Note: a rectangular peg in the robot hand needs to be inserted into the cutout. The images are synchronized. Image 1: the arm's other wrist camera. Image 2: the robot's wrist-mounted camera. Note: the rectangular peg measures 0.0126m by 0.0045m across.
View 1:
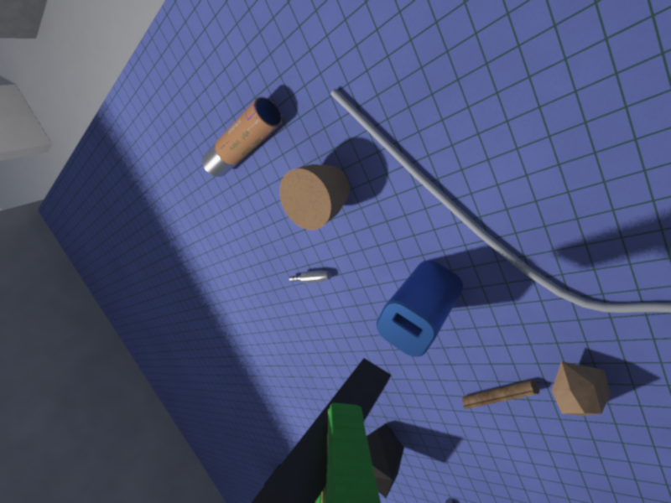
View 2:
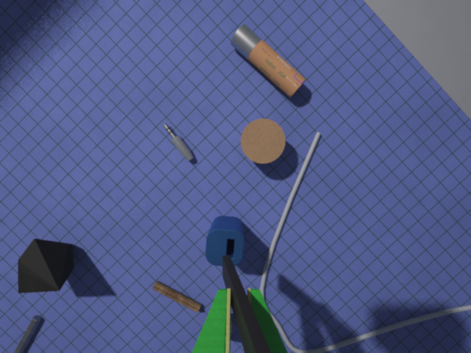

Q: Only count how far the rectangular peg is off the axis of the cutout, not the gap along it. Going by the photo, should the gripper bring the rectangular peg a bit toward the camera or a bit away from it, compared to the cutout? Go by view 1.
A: A bit toward the camera, 1.8 mm.
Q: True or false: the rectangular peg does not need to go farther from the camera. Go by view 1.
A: True
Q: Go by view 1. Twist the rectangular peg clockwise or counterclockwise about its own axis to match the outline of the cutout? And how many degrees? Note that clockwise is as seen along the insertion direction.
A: clockwise, 4.8°
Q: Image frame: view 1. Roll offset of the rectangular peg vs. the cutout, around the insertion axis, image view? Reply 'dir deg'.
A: ccw 4.8
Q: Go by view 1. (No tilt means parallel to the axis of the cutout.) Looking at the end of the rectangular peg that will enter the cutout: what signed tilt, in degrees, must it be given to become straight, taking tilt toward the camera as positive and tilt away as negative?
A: 11.2°
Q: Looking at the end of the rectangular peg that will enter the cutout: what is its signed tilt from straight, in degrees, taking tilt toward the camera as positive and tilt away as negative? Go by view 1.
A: -11.2°
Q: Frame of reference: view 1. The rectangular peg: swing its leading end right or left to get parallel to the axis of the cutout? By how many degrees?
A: right, 0.2°
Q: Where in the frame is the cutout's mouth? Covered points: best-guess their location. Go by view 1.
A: (407, 325)
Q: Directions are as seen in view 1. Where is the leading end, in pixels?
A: (375, 370)
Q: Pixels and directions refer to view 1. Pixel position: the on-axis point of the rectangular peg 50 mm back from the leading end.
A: (308, 467)
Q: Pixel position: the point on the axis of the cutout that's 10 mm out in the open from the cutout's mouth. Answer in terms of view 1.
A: (398, 338)
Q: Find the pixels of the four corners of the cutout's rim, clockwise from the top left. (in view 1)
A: (396, 313), (422, 330), (417, 337), (392, 320)
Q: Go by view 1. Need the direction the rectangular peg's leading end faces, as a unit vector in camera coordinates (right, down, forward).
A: [0.47, -0.27, 0.84]
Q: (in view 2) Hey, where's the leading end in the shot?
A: (226, 265)
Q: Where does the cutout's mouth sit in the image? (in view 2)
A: (230, 248)
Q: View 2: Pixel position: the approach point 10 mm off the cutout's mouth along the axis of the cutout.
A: (230, 254)
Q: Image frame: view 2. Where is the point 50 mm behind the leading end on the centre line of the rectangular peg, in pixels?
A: (245, 321)
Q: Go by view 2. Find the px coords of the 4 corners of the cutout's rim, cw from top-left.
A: (227, 239), (234, 239), (233, 258), (226, 257)
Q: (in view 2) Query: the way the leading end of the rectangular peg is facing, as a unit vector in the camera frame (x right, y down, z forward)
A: [-0.19, -0.08, 0.98]
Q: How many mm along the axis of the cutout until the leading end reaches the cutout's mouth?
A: 29.9 mm
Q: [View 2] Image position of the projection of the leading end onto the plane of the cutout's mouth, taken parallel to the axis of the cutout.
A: (227, 248)
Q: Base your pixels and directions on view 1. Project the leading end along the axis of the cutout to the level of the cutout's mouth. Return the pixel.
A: (405, 327)
